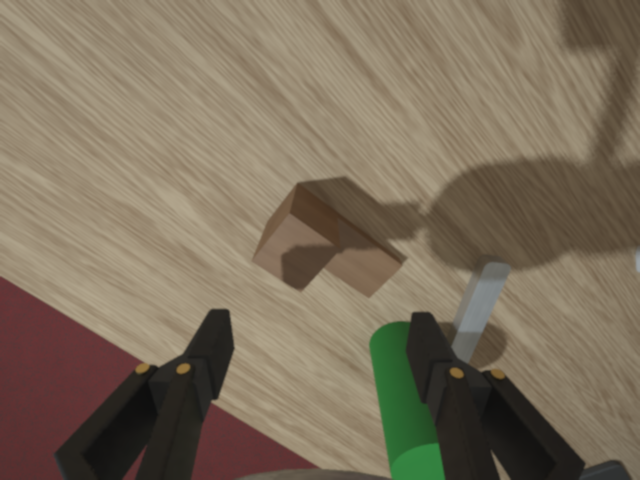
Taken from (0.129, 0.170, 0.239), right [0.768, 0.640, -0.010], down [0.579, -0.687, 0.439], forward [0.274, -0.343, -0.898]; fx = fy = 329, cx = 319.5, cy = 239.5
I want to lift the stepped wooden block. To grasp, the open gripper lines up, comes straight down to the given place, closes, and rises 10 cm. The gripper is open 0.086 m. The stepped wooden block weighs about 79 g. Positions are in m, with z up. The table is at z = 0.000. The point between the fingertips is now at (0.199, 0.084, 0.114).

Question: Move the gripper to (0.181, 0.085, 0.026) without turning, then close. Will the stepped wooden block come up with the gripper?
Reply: Yes
